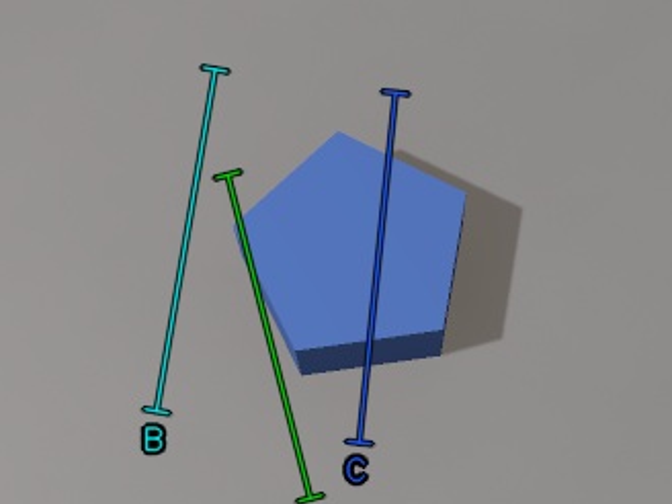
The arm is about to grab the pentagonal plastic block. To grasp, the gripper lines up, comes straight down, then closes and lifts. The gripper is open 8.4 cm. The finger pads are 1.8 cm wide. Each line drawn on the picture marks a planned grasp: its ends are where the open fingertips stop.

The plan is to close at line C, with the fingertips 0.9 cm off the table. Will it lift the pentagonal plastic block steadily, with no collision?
Yes.
